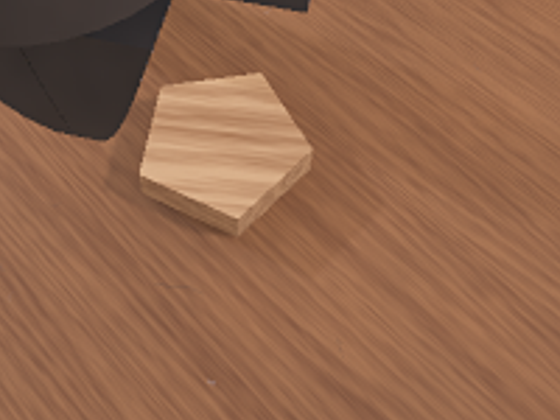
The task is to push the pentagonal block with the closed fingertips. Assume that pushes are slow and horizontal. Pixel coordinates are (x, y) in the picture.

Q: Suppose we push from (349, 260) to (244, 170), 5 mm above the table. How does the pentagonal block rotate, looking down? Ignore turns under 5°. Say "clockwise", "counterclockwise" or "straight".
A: straight
